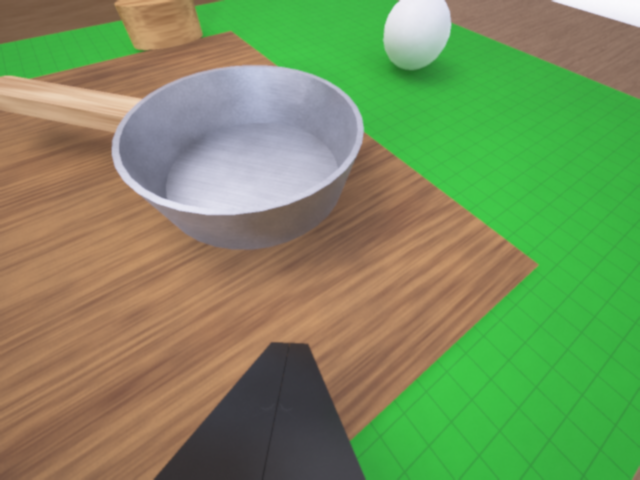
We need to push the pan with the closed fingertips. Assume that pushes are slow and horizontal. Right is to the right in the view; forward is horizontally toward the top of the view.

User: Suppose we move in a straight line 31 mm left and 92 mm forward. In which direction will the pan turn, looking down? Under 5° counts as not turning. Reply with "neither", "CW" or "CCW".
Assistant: neither
